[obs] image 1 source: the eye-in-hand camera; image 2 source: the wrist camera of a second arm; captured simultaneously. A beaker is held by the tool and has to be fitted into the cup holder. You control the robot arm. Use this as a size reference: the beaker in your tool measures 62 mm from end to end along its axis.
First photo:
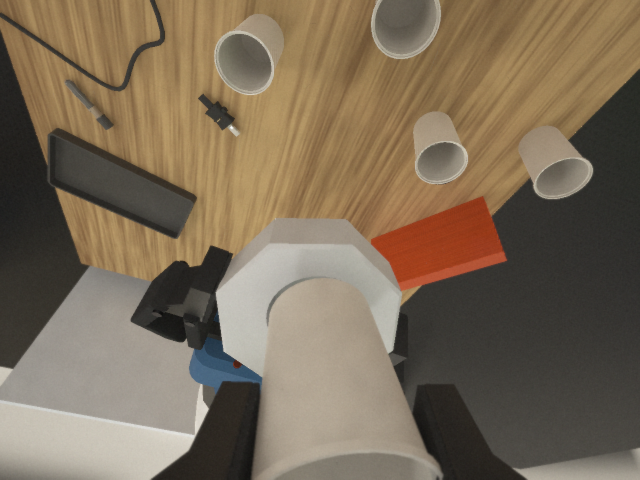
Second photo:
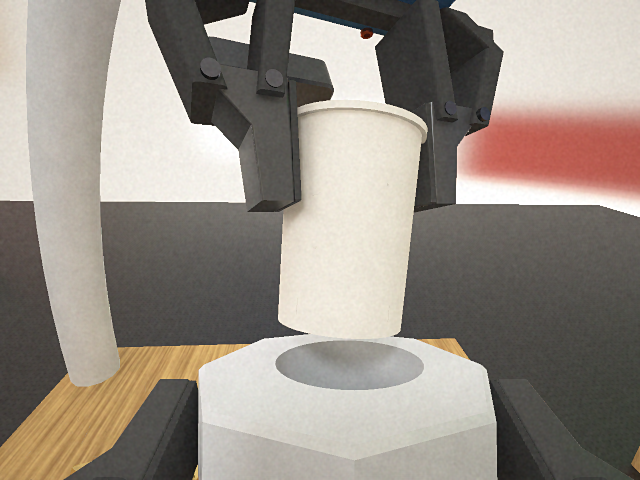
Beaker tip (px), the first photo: (320, 319)
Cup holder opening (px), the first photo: (318, 320)
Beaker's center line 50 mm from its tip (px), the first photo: (338, 455)
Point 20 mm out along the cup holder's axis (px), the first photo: (319, 355)
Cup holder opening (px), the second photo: (348, 359)
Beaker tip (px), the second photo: (338, 321)
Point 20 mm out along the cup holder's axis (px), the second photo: (348, 292)
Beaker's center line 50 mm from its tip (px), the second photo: (351, 166)
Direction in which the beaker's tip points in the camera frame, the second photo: [-0.08, 1.00, -0.02]
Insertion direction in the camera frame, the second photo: [0.00, 1.00, -0.03]
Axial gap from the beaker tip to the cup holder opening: 9.7 mm
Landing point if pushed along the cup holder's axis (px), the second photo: (338, 352)
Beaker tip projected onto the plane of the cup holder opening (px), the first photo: (319, 304)
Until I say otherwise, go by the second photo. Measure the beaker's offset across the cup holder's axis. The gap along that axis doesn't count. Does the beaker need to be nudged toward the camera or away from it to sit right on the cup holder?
Toward it
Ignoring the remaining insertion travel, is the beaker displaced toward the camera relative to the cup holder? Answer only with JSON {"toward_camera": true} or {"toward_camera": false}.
{"toward_camera": false}
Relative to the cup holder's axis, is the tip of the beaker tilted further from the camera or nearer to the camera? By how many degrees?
Further, 1°
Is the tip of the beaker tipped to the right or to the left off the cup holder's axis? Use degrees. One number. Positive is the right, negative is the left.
-5
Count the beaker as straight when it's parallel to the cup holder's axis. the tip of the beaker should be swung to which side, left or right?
right
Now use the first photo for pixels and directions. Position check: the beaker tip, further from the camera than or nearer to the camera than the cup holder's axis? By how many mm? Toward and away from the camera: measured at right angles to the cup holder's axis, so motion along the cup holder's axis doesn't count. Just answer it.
Nearer, 8.0 mm
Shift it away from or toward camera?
Away
